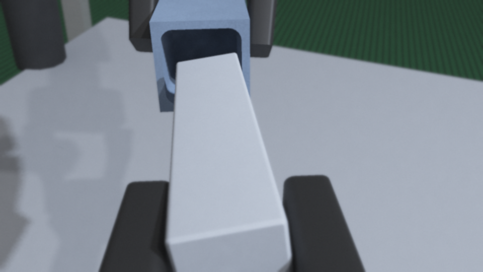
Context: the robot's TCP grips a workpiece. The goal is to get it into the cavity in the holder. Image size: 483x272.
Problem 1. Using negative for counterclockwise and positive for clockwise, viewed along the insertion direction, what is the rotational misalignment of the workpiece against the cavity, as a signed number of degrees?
-7°
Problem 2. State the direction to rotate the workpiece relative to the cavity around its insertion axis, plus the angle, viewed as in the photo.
clockwise, 7°
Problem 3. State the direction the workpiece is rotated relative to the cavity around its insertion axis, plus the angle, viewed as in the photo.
counterclockwise, 7°
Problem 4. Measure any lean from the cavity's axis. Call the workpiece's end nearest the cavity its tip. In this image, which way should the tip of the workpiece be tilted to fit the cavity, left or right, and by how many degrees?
Right, 3 degrees
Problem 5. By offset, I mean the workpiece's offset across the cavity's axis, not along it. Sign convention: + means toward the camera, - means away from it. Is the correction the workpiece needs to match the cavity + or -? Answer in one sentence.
The correction is +.
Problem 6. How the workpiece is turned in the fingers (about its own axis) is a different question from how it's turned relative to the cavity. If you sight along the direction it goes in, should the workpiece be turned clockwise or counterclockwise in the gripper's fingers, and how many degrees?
Clockwise, 7 degrees
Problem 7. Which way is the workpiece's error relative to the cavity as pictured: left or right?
Right
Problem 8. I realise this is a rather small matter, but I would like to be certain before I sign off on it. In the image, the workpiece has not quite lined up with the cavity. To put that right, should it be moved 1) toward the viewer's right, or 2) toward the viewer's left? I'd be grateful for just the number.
2
